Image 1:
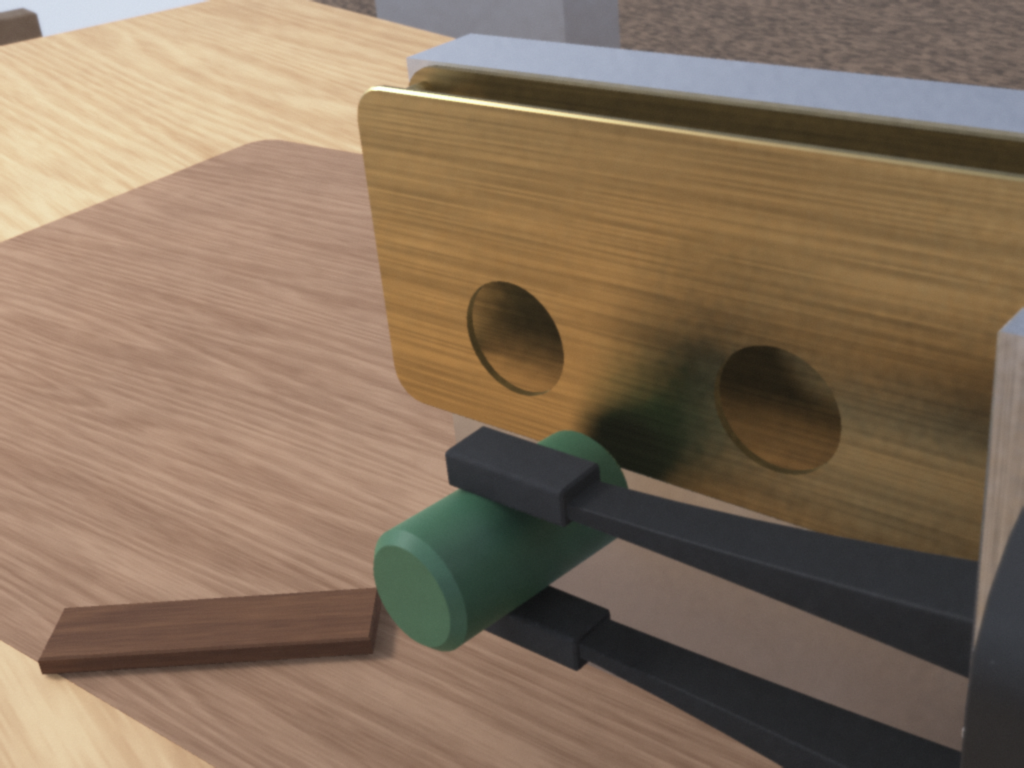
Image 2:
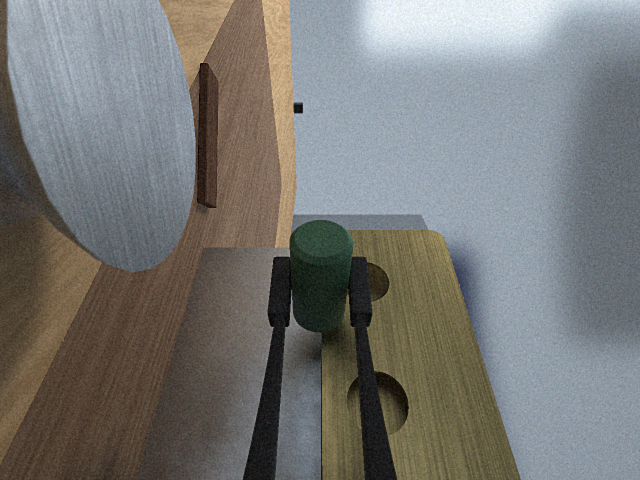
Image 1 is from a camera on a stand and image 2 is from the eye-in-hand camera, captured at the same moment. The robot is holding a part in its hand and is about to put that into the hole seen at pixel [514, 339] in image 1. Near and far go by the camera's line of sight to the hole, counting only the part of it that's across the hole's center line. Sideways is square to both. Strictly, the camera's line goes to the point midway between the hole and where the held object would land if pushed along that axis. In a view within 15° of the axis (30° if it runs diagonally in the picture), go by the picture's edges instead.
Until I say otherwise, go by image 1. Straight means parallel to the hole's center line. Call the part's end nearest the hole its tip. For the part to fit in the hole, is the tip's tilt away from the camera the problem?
No
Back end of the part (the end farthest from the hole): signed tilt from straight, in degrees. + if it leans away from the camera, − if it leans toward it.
3°
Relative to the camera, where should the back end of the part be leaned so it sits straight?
Toward the camera
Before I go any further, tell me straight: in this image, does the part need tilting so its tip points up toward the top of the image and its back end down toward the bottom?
Yes
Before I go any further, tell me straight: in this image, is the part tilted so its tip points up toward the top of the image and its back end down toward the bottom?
No
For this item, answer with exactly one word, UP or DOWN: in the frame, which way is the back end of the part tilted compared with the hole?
UP
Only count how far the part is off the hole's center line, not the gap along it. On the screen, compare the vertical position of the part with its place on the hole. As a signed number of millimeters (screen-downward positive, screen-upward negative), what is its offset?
+31.2 mm
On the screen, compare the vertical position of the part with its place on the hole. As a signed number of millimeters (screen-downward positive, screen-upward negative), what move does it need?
-31.2 mm
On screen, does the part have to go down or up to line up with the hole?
Up
